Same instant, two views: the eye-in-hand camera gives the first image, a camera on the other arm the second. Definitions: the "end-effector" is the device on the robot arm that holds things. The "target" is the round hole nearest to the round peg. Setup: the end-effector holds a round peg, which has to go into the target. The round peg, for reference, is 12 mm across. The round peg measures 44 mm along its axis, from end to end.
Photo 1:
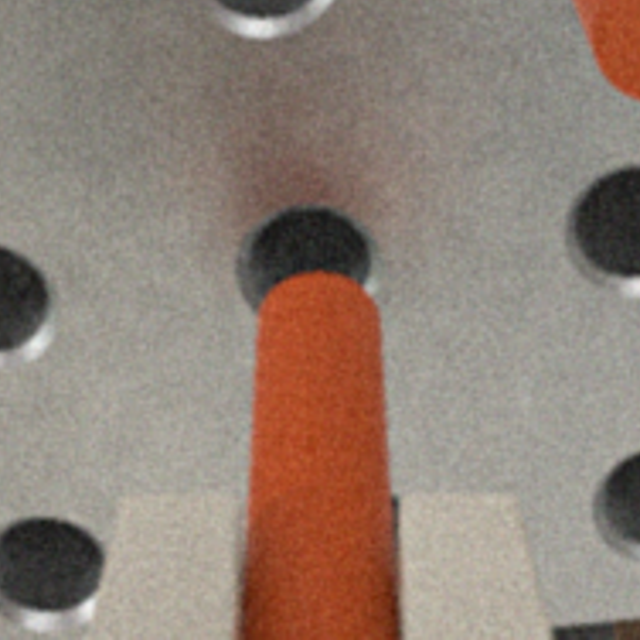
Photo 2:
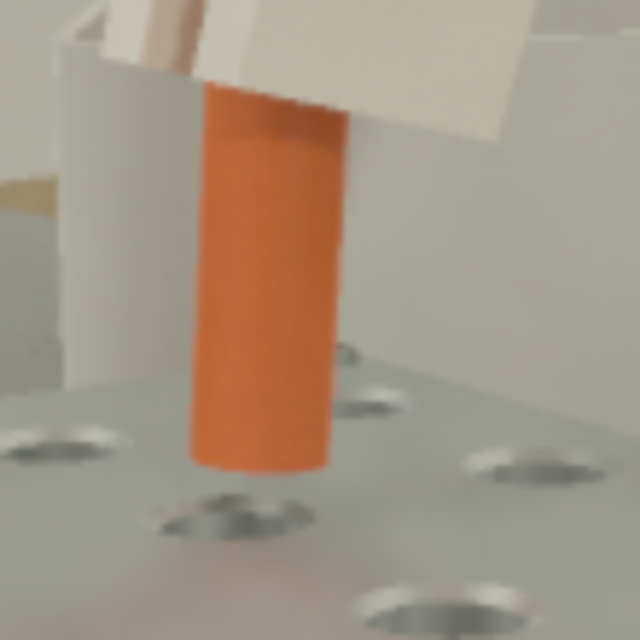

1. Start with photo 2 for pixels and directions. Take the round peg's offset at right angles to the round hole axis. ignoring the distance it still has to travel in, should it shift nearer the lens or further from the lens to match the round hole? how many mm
nearer the lens, 2 mm
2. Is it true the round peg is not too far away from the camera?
No
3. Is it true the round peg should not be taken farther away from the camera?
Yes
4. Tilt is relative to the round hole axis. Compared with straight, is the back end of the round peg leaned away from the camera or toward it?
Away from the camera
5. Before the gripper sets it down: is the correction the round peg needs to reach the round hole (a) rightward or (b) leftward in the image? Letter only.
b
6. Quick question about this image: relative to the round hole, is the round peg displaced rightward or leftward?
It's displaced rightward.
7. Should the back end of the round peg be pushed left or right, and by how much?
Left, 3°
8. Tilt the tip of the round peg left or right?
Right
